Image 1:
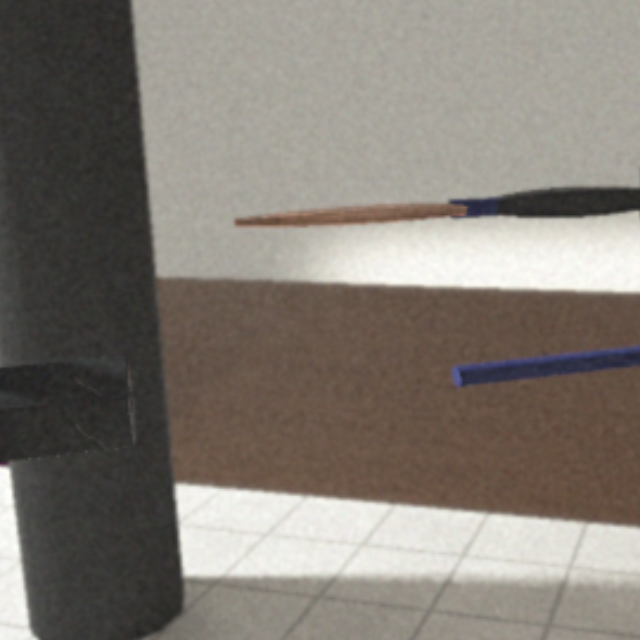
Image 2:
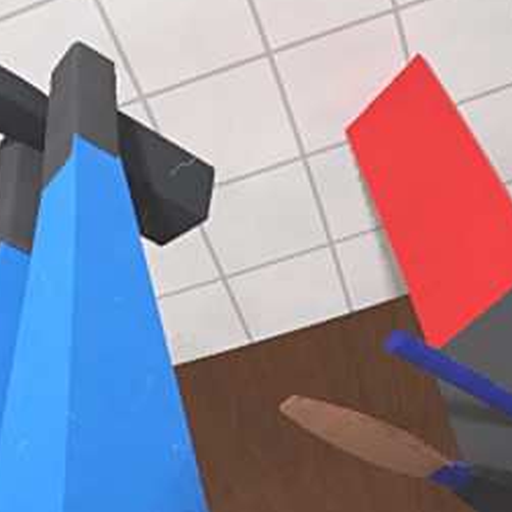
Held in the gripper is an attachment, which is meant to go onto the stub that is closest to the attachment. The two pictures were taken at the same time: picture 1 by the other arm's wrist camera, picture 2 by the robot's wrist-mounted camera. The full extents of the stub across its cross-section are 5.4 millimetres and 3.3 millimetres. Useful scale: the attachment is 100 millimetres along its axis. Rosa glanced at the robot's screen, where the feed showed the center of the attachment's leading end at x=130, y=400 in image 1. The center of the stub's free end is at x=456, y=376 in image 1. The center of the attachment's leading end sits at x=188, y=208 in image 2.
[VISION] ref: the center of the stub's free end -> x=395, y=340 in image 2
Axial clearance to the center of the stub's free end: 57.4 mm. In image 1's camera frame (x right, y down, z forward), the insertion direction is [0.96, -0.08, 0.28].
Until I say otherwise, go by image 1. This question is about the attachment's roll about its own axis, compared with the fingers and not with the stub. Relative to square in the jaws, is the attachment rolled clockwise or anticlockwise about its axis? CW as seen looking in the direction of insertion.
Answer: Clockwise
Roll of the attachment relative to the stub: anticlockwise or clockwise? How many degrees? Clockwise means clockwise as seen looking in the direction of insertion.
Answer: Clockwise, 20.6 degrees
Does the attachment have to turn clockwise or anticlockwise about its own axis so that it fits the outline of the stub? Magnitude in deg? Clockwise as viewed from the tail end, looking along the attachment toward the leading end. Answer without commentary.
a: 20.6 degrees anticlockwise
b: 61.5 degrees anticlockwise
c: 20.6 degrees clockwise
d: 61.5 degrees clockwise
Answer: a
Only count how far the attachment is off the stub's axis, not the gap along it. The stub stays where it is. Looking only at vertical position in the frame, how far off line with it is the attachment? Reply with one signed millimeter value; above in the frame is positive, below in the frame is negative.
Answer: +2.2 mm
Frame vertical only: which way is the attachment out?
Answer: Toward the top
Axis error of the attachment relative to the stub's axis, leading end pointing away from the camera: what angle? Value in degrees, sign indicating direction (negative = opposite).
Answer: -0.2
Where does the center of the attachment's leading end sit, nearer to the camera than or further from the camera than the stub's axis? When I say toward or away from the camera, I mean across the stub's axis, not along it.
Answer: Further
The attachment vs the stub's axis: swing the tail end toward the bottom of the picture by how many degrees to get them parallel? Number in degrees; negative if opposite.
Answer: -0.2
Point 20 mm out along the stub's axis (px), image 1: x=349, y=388
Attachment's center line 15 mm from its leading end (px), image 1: x=36, y=410
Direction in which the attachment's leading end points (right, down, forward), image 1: [0.96, -0.08, 0.28]
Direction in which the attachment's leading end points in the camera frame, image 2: [0.83, 0.47, 0.31]
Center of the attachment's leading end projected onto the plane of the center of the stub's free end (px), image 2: x=409, y=333
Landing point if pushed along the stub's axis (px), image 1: x=451, y=365
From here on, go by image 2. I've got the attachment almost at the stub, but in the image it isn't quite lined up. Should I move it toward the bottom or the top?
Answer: bottom
